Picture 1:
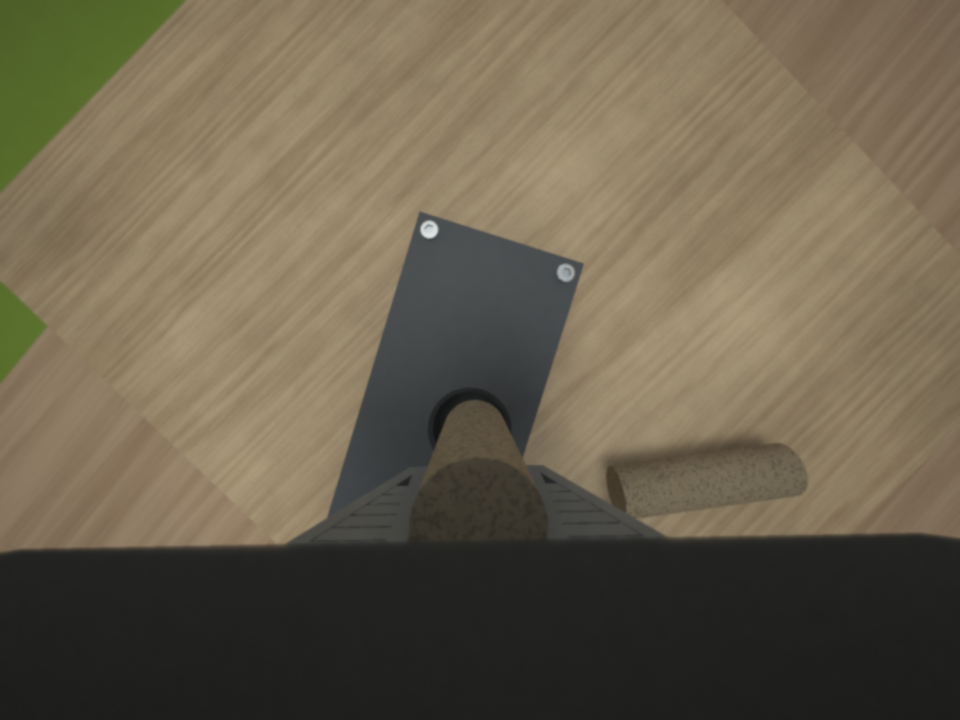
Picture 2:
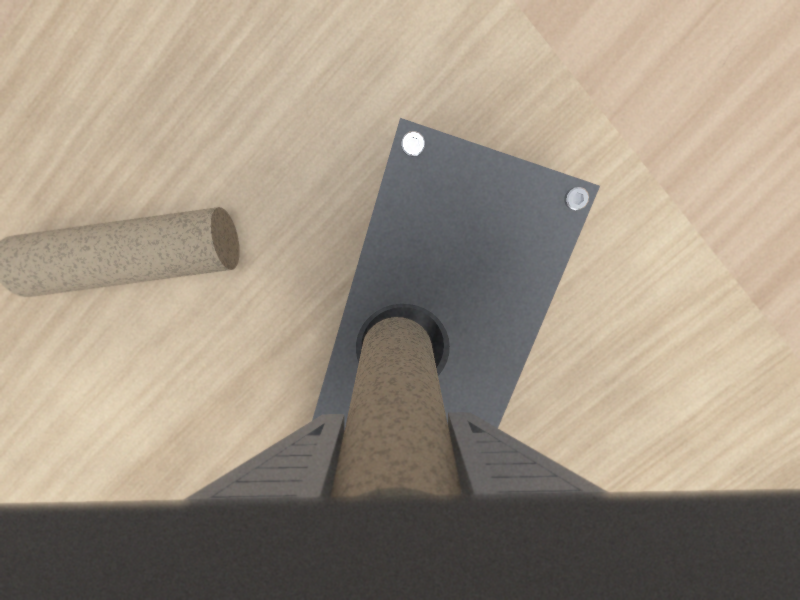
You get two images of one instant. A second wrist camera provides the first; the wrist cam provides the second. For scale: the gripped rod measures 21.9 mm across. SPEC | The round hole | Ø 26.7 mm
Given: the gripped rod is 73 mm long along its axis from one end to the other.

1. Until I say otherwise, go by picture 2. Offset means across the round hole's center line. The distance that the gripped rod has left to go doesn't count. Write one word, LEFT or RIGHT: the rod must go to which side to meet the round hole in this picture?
RIGHT
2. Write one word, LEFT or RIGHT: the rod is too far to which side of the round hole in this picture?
LEFT
